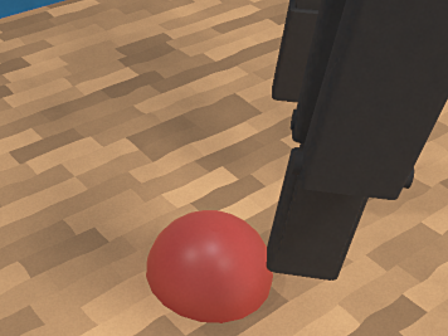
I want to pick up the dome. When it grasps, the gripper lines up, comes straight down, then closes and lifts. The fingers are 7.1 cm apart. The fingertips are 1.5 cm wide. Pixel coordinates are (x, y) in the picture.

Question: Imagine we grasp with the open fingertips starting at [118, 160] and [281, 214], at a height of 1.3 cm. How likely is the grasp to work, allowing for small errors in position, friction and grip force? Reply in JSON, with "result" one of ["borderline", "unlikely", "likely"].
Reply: {"result": "unlikely"}
